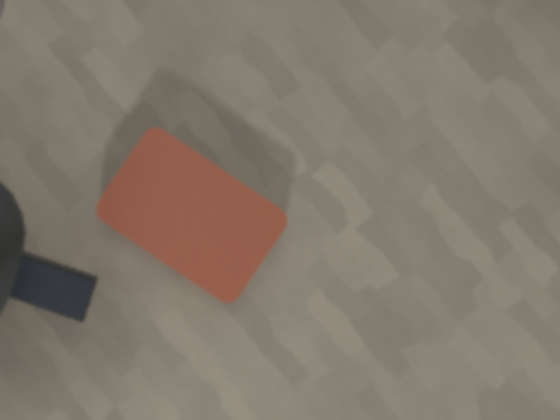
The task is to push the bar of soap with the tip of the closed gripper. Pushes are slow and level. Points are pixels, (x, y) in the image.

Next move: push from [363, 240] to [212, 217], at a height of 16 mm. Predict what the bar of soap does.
It slides along with almost no turn.
